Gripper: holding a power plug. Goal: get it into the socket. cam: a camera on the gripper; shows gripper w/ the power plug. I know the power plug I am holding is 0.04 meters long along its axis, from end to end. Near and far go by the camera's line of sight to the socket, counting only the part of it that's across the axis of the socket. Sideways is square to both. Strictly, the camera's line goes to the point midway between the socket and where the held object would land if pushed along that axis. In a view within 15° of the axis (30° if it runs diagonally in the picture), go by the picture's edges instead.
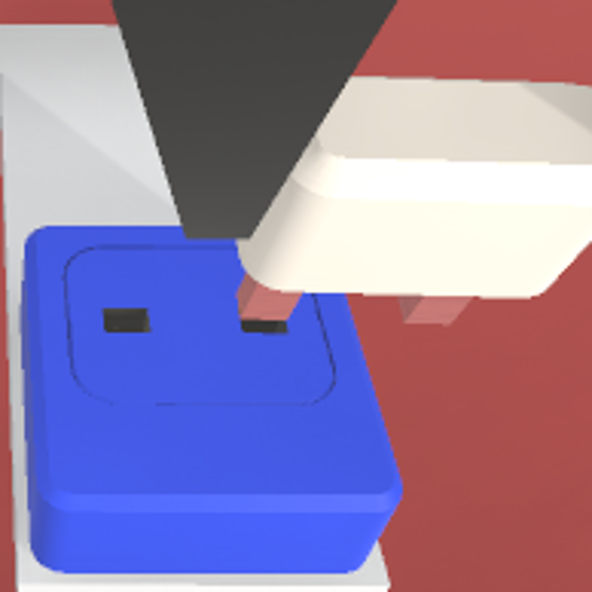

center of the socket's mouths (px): (194, 320)
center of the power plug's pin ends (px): (341, 310)
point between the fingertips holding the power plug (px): (405, 220)
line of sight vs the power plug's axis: 36.2 degrees
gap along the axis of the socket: 24.0 mm
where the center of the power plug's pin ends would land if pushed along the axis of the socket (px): (300, 413)
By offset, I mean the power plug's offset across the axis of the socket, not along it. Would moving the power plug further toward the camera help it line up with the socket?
No
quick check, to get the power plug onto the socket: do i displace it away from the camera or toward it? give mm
away from the camera, 11.4 mm
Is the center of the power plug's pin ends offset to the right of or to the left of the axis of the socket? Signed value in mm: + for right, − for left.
19.4
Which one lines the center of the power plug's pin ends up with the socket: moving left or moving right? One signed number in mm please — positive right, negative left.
-19.4
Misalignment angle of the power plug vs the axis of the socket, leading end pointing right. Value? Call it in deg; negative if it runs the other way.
-5.5
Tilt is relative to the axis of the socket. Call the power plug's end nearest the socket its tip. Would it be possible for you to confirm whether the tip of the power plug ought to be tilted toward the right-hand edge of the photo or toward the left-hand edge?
It ought to be tilted toward the right-hand edge.
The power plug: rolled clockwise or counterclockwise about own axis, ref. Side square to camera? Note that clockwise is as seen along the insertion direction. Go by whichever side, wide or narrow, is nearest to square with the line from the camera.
counterclockwise
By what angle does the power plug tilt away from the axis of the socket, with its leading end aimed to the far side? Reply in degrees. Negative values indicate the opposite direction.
8.6
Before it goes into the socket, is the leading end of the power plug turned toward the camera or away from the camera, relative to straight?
away
